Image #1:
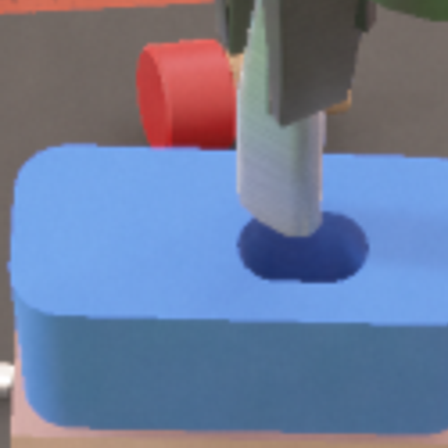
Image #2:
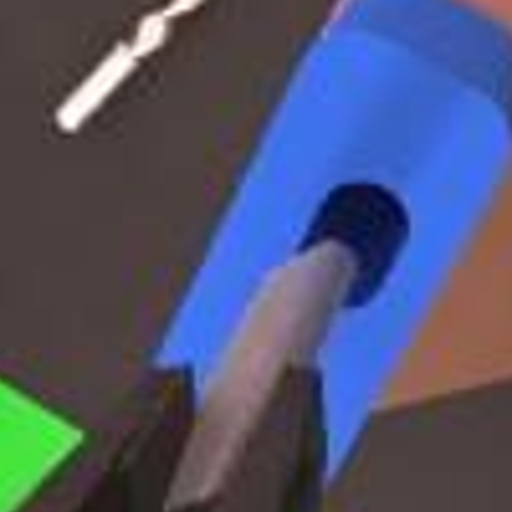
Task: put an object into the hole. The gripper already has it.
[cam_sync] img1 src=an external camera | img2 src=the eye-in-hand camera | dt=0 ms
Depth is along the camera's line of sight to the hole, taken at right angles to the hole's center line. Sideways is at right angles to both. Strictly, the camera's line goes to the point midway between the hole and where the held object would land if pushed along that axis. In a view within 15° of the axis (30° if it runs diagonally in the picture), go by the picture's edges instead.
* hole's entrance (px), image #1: (303, 246)
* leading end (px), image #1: (279, 219)
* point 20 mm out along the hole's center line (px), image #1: (304, 185)
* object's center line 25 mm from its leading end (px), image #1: (280, 140)
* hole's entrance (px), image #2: (351, 246)
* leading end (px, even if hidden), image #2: (315, 265)
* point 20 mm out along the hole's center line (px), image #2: (327, 299)
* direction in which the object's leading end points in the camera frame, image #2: [0.01, -0.45, 0.89]
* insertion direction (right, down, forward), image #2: [0.01, -0.45, 0.89]
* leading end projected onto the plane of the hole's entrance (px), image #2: (319, 257)
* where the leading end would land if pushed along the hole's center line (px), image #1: (279, 228)

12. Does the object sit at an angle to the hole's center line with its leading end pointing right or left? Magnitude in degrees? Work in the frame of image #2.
0°

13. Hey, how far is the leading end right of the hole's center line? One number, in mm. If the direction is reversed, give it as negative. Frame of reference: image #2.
-3.4

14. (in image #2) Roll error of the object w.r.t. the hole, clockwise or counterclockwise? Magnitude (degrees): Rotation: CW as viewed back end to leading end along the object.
clockwise, 31°

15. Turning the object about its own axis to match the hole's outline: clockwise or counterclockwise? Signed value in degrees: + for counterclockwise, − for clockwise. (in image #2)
31

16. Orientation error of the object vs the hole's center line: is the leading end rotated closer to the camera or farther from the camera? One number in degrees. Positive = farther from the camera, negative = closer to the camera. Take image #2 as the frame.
0

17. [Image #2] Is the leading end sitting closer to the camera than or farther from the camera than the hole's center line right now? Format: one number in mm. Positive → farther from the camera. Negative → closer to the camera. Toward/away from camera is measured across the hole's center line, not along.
3.8

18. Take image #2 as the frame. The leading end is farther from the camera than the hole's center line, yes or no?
yes

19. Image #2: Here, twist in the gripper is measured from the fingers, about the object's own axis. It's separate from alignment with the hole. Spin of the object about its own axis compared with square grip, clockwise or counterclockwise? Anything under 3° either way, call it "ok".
counterclockwise

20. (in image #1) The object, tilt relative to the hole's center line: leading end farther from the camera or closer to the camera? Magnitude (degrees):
0°
